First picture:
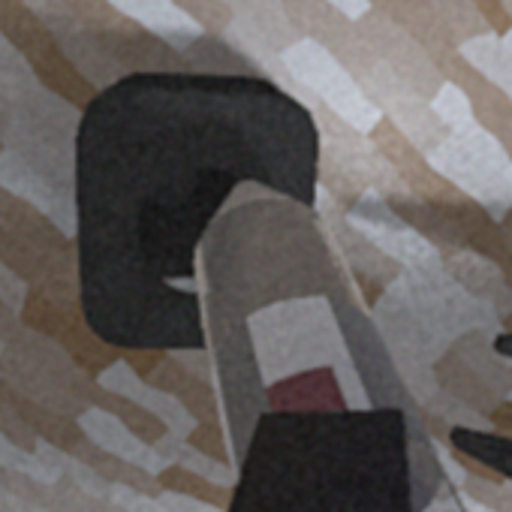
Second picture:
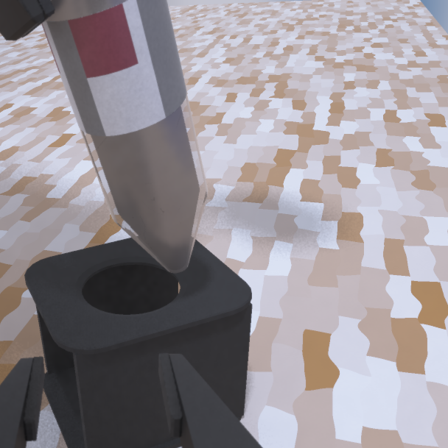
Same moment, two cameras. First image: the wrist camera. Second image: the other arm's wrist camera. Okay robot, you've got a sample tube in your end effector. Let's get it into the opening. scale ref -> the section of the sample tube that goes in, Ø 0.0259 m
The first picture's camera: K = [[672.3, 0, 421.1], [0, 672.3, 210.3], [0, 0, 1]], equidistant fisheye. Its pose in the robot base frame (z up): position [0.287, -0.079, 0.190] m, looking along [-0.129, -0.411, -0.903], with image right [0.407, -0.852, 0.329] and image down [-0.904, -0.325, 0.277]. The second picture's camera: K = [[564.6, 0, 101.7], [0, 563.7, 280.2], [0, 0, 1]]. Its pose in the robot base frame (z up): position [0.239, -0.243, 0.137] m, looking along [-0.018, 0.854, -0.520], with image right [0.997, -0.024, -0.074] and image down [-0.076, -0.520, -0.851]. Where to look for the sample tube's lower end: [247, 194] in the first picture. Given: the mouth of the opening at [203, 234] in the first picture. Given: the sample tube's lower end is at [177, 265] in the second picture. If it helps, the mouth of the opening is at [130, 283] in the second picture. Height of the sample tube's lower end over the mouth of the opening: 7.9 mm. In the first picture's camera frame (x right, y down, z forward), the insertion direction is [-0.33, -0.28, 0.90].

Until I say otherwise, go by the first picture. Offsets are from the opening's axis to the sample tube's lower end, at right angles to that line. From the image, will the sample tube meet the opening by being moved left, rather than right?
Yes
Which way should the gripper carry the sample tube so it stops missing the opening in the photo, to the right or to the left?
It should carry it to the left.
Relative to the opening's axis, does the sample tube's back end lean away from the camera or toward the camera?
Away
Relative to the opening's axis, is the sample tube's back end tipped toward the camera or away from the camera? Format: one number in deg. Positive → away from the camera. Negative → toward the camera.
16.0
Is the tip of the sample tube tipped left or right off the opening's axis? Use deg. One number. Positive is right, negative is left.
-0.8
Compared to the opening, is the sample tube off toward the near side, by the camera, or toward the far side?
Toward the near side, 9.1 mm.
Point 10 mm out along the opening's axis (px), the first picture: [204, 249]
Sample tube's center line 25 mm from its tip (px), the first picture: [268, 266]
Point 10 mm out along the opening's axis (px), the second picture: [128, 254]
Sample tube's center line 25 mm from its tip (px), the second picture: [156, 194]
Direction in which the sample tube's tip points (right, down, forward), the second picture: [0.30, 0.72, 0.63]
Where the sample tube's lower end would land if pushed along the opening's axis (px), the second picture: [177, 288]
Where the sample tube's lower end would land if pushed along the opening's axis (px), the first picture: [244, 185]
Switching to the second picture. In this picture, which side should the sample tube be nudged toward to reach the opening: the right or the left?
It should be nudged toward the left.
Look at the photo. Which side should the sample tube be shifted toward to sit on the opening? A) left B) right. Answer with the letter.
A
